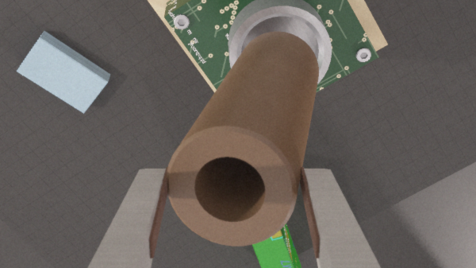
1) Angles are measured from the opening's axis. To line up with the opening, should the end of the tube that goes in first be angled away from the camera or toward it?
toward
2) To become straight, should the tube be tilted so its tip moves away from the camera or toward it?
It should be tilted so its tip moves toward the camera.
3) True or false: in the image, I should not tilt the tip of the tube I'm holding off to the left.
False
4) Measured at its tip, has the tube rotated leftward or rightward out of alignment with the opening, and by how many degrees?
Rightward, 9.6°
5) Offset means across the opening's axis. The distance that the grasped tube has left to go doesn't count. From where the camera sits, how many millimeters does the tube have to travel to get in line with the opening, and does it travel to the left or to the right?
2.6 mm, to the right
